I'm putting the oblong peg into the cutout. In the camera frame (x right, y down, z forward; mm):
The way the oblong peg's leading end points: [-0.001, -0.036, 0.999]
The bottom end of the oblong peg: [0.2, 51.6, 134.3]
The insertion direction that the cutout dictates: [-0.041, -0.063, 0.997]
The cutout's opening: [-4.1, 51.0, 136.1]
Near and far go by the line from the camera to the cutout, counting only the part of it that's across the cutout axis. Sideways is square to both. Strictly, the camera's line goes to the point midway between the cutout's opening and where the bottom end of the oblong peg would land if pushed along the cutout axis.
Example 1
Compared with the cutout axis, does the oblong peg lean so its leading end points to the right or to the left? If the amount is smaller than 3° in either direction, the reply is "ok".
ok
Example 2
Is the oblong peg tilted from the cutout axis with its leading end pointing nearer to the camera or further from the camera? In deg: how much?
Further, 2°
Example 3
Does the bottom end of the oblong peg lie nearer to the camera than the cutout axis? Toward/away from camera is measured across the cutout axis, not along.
No
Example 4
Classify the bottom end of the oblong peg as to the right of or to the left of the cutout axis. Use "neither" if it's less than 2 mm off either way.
Right
